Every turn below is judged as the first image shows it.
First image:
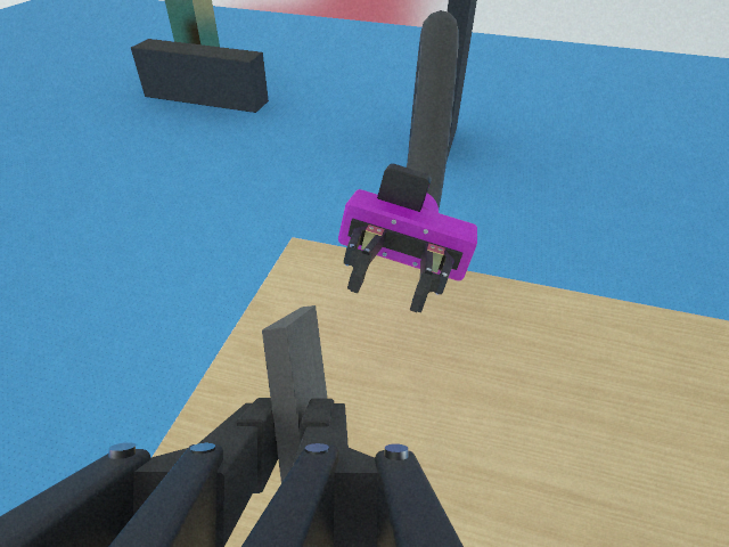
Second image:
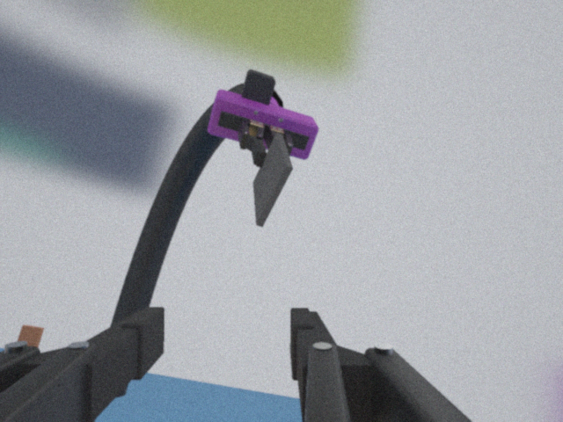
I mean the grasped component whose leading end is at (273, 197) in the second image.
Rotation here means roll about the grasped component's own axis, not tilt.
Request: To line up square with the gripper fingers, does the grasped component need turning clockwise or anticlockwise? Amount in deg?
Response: clockwise, 8°
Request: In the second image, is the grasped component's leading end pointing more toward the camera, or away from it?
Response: toward
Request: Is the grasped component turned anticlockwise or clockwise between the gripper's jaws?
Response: anticlockwise
